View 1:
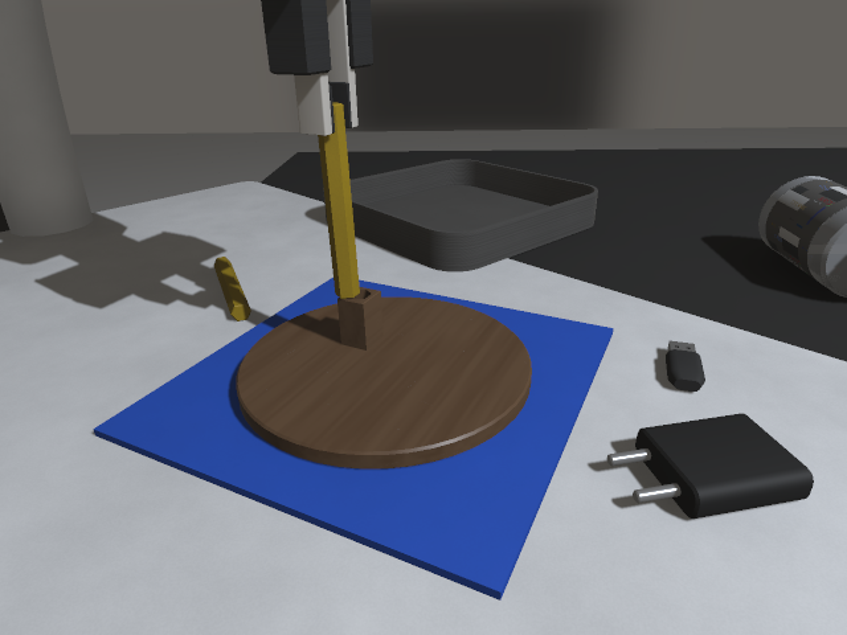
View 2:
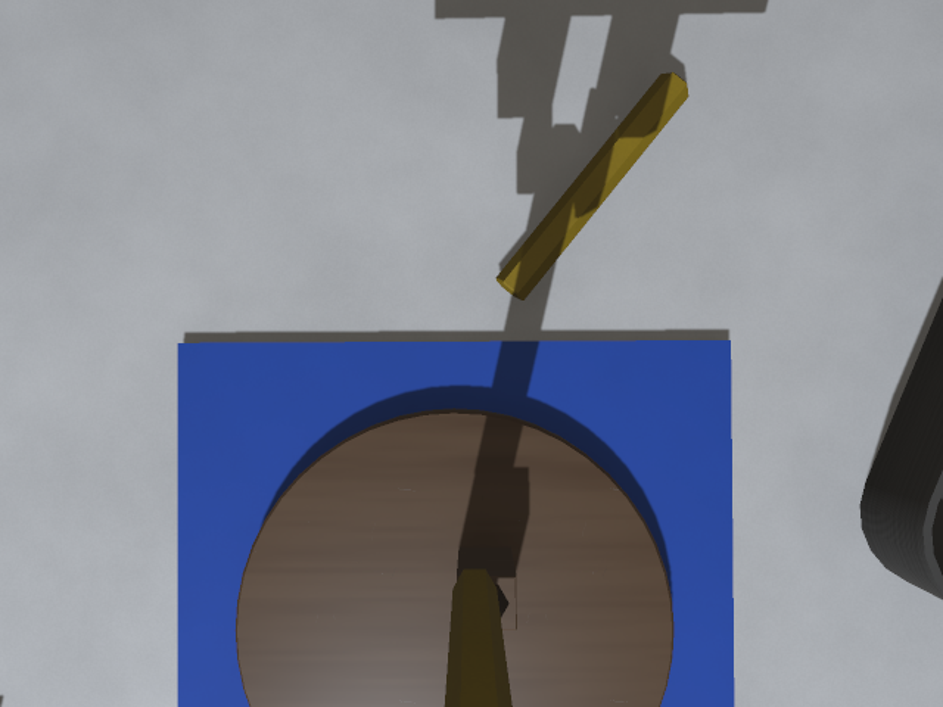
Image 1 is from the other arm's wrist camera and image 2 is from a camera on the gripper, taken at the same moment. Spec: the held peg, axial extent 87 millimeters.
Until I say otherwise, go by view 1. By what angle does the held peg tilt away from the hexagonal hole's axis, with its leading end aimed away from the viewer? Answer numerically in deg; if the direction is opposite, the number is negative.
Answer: -1
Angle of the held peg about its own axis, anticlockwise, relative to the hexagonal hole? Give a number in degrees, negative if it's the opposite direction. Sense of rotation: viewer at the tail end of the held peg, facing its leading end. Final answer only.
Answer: 0
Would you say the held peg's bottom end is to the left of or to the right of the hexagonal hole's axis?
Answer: Left
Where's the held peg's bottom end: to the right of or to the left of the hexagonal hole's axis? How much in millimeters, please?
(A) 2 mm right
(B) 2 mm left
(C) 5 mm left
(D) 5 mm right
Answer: C
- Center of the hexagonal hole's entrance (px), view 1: [359, 294]
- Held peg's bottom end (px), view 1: [347, 294]
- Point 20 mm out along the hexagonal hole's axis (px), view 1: [356, 255]
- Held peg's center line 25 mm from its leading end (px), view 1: [342, 245]
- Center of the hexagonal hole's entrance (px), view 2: [486, 603]
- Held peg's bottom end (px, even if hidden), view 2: [474, 587]
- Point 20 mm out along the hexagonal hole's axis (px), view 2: [488, 637]
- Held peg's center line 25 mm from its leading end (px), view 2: [475, 626]
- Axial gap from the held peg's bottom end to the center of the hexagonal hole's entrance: 0 mm
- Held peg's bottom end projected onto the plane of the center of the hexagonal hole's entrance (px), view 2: [474, 587]
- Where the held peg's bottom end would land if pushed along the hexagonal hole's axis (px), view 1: [347, 295]
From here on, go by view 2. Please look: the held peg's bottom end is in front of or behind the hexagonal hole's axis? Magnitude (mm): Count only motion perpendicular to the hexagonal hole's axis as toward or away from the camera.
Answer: 4 mm in front
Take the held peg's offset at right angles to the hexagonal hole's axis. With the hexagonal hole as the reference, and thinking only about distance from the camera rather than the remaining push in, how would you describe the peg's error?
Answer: Closer to the camera than the target
